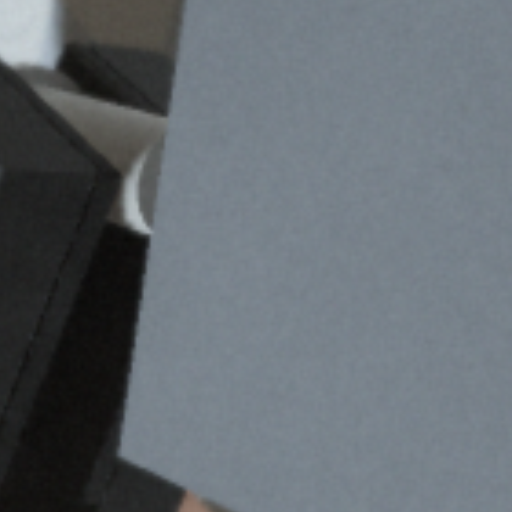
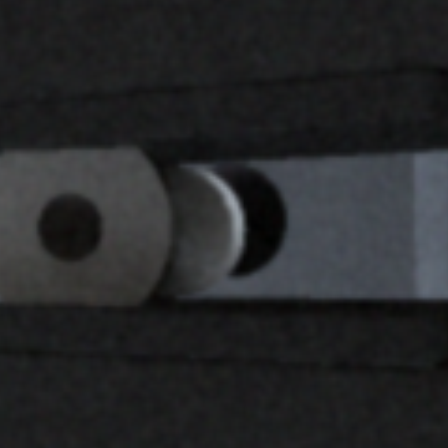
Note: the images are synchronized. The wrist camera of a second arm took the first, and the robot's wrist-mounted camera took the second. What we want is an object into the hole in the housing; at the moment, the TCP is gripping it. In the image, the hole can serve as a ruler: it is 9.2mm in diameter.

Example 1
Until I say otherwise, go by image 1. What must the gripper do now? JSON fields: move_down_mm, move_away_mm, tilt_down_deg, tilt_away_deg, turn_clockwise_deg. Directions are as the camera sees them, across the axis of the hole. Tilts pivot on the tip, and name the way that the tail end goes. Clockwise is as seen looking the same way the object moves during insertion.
{"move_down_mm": -1.0, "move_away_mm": -1.2, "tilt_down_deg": 0, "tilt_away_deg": 0, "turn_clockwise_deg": 0}
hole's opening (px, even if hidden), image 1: x=340, y=215
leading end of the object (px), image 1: x=184, y=184
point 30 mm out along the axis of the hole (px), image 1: x=75, y=138
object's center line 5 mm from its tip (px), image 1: x=142, y=171
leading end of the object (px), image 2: x=180, y=231
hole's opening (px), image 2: x=230, y=220
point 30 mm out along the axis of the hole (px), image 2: x=103, y=213
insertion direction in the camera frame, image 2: [0.37, -0.01, 0.93]
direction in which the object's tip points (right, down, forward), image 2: [0.37, -0.01, 0.93]
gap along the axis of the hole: 17 mm
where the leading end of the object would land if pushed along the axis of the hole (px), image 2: x=245, y=233
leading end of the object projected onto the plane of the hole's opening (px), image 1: x=347, y=233
